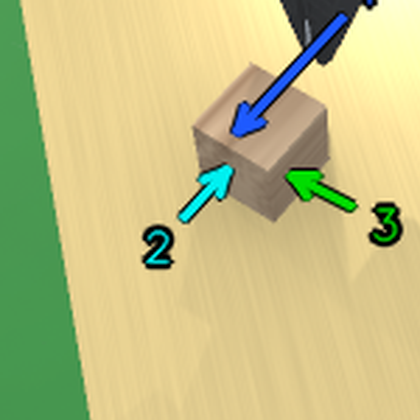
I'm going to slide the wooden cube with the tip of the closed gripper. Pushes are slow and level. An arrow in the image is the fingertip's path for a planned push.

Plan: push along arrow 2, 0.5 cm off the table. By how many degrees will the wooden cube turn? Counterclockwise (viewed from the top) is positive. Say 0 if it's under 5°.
-13
